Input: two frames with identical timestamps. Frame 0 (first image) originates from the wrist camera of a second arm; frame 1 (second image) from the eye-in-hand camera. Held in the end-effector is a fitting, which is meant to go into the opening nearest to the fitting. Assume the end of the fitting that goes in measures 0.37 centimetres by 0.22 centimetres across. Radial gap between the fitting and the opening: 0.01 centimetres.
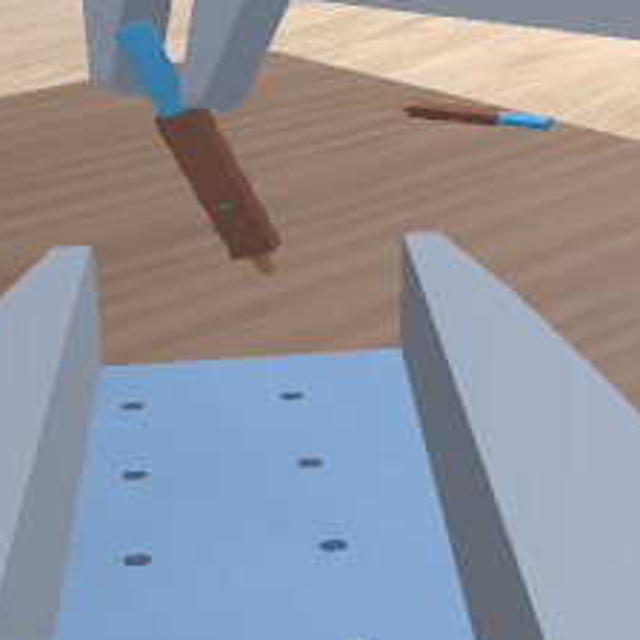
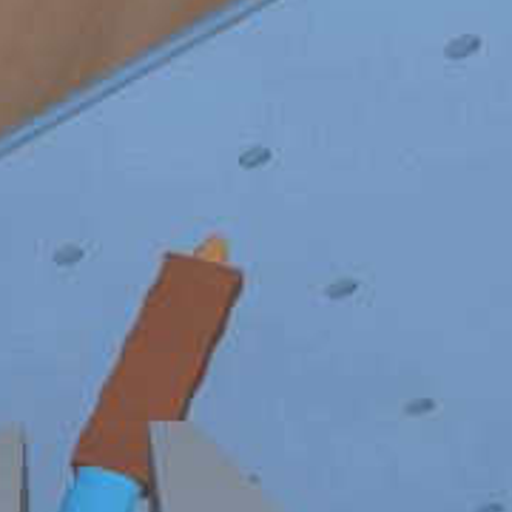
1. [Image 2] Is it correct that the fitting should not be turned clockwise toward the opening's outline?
Yes
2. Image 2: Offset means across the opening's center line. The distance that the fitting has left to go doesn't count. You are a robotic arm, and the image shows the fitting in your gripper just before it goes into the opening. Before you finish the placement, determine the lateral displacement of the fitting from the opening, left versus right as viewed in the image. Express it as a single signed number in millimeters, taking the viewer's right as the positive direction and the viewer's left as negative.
-4.5 mm
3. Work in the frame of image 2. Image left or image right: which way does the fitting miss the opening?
Image left
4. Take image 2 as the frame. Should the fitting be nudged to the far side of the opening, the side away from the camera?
Yes
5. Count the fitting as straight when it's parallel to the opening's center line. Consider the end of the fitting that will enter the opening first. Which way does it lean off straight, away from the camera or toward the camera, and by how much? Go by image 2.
Toward the camera, 16°
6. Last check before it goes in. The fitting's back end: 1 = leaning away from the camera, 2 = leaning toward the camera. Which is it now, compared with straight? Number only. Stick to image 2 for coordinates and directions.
1
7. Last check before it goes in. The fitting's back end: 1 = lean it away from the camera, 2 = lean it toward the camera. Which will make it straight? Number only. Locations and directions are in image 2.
2
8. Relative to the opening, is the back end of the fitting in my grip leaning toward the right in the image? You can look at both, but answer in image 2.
No
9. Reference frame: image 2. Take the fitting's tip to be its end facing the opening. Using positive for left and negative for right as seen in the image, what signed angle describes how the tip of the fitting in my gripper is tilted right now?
-21°
